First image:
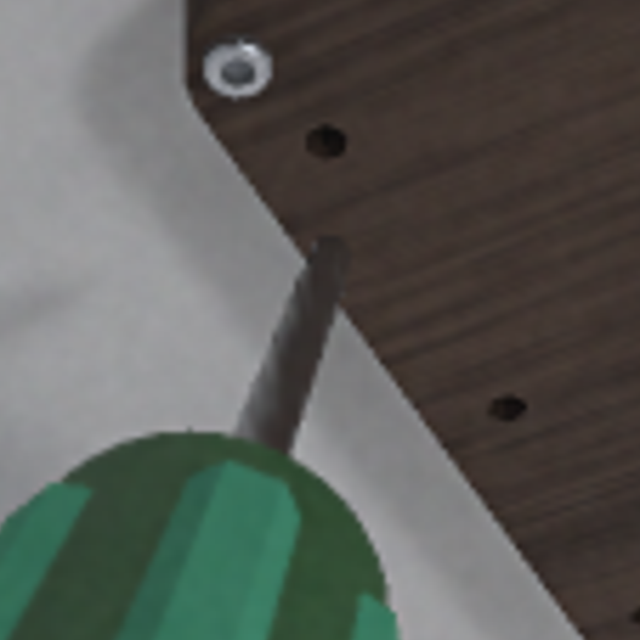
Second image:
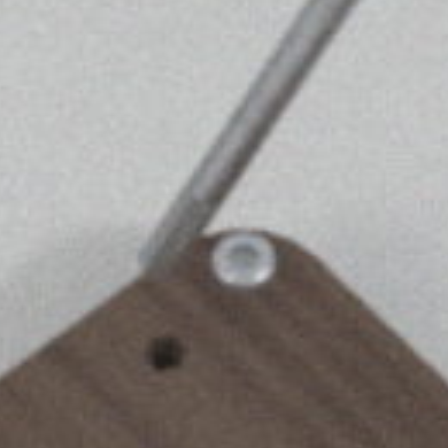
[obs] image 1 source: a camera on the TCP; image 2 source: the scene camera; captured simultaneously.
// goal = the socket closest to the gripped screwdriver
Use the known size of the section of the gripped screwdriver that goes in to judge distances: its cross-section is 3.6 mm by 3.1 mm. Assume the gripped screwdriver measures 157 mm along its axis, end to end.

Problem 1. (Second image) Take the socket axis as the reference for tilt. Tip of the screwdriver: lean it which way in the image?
Right
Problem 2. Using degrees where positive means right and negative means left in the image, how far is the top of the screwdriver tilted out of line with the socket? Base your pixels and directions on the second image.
31°
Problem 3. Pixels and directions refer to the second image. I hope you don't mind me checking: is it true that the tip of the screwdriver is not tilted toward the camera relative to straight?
No
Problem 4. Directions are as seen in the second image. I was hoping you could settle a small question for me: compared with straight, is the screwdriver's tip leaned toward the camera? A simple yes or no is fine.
Yes
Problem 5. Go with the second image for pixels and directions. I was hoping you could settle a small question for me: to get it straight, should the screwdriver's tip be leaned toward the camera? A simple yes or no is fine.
No
